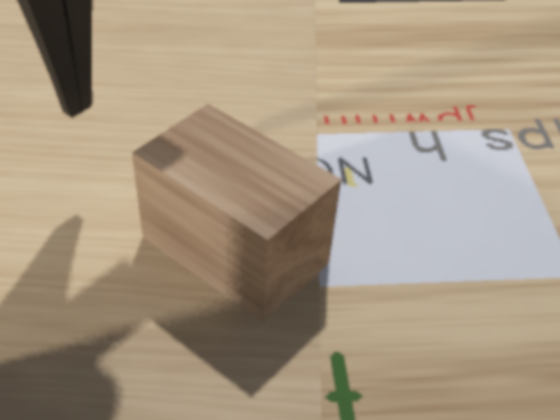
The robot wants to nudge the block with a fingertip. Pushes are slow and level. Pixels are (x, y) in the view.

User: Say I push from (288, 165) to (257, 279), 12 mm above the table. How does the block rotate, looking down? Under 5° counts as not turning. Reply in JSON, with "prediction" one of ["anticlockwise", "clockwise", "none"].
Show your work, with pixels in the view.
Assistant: In the view, it goes mostly down.
The center of mass is at (234, 210). Projected to the push's height, it's at (234, 226).
The push's line passes right of the center of mass.
Pushing down, right of the center of mass, turns it clockwise.
Answer: {"prediction": "clockwise"}
